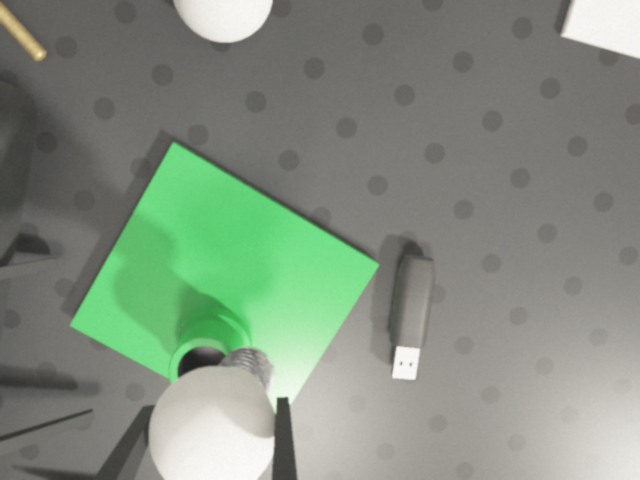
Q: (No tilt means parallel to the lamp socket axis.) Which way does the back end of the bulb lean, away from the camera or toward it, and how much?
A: Away from the camera, 3 degrees.
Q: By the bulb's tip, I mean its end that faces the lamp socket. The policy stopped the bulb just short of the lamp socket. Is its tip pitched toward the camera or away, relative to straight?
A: Its tip is pitched toward the camera.
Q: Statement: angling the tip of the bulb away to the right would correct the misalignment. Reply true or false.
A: false
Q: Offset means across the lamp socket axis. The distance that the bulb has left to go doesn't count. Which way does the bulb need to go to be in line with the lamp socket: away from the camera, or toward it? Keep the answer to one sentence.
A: It needs to go away from the camera.
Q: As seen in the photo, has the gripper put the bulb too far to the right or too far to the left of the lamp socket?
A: It has put it too far to the right.
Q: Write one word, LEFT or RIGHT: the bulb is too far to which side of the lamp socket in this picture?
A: RIGHT
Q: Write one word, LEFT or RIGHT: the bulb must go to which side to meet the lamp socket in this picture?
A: LEFT
